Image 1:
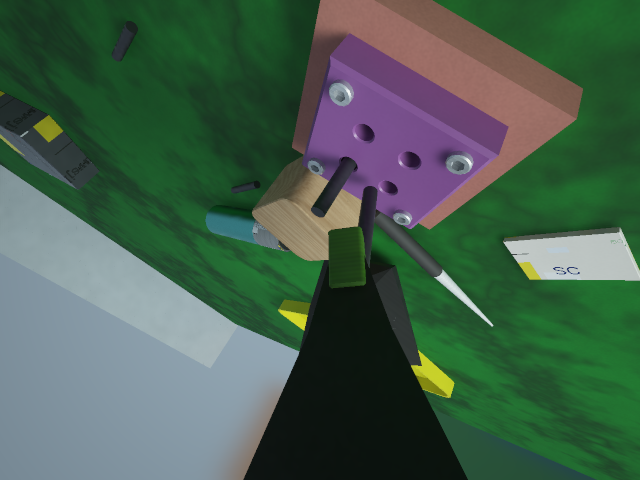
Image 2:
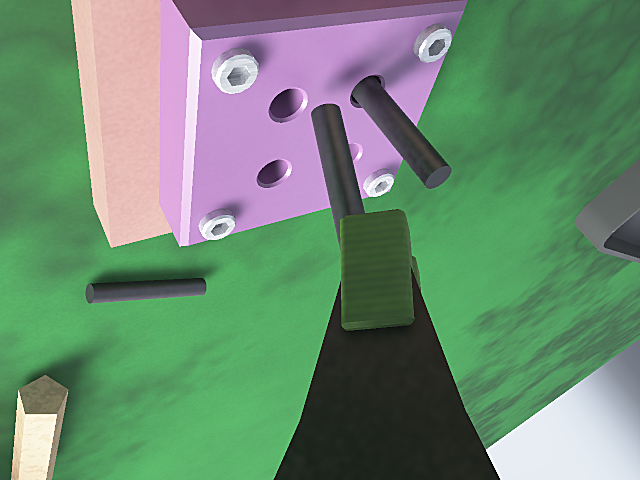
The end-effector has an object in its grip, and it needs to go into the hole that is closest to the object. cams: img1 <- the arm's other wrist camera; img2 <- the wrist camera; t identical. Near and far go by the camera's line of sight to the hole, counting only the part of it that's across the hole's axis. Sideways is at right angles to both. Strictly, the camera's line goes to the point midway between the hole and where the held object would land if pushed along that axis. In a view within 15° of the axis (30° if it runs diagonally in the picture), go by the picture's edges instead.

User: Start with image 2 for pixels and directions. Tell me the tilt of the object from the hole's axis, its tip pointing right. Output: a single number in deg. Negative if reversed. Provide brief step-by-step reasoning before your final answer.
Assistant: Tip at [325, 112]
10 mm back along its center line: [339, 174]
If it were straight, that would be at [361, 160]
The difference has a component of 25.9 px left
At about 7.53 px/mm, that's 25.9 / 7.53 = 3.4 mm
Its back end leans asin(3.4 / 10) = 20° that way, so its tip points right
=> +20
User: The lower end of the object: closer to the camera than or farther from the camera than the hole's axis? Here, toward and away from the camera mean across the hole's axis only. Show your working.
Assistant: Image 2: tip at [325, 112], hole at [288, 105]
Image 1: tip at [370, 191], hole at [387, 188]
Let g be the gap along the axis, d the offset away from image 2's camera, and s the offset to the right in image 2
s ≈ 3.7 mm
In image 2 it looks 3.8 mm out along the axis: 0.75 g + 0.66 d - 0.02 s = 3.8
In image 1 it looks 3.1 mm out along the axis: 0.78 g - 0.53 d + 0.32 s = 3.1
Solving: g = 3.6 mm, d = 1.7 mm
=> farther
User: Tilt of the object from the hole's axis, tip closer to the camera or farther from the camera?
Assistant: closer
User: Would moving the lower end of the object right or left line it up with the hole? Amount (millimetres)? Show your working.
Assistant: Tip at [325, 112], hole at [288, 105]
Gap along the axis ≈ 3.6 mm
Pushed straight in, it lands at [313, 96]
Its miss has a component of 25.9 px right
Scale that way ≈ 7.06 px/mm
Offset = 25.9 / 7.06 = 3.7 mm
=> left, 3.7 mm
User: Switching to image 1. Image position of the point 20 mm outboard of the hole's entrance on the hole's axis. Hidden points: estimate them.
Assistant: [359, 241]
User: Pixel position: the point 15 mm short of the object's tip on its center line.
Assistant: [365, 229]
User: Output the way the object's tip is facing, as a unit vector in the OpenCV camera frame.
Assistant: [0.19, -0.75, 0.63]
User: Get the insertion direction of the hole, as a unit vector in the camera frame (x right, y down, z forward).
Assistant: [0.47, -0.78, 0.42]
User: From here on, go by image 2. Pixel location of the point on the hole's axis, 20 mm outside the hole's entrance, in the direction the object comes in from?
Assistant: [358, 205]
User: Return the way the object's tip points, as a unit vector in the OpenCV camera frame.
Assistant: [-0.19, -0.91, 0.37]
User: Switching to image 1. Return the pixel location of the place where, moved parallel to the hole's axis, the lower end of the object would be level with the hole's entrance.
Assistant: [375, 182]
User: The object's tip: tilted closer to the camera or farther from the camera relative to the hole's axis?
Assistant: farther
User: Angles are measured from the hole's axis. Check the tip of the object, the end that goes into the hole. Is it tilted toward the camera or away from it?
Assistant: Away from it
